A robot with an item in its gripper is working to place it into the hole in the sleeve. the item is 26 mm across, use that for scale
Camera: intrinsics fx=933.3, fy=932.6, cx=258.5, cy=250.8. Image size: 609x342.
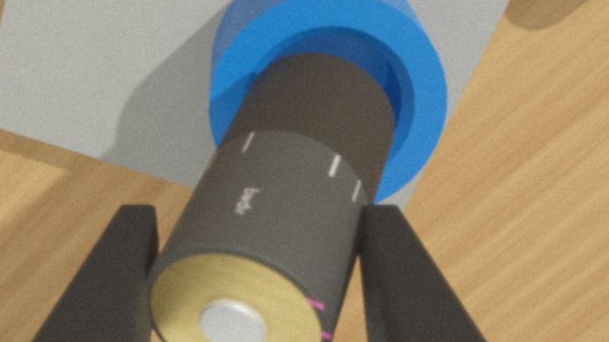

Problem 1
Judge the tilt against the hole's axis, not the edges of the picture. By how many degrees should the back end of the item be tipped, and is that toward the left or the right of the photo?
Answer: 19°, toward the right.
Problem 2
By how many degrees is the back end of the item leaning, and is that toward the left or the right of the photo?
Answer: 19°, toward the left.
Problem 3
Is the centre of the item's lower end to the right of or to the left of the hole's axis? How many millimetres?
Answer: Left, 1.8 mm
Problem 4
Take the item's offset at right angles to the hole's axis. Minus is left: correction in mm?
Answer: 1.8 mm
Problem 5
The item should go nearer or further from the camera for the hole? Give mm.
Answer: Further, 1.2 mm.
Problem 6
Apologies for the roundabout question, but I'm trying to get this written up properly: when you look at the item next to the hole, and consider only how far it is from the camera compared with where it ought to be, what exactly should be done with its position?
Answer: Move it farther from the camera
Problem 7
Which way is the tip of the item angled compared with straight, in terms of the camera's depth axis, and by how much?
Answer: Toward the camera, 6°
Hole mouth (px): (328, 111)
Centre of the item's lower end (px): (319, 119)
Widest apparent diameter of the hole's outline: 152 px
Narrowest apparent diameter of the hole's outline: 139 px
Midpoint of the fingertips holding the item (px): (259, 227)
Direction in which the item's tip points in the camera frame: [0.27, -0.64, 0.72]
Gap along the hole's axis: 5.5 mm
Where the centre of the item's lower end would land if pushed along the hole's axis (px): (316, 107)
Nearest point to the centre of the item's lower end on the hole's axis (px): (331, 123)
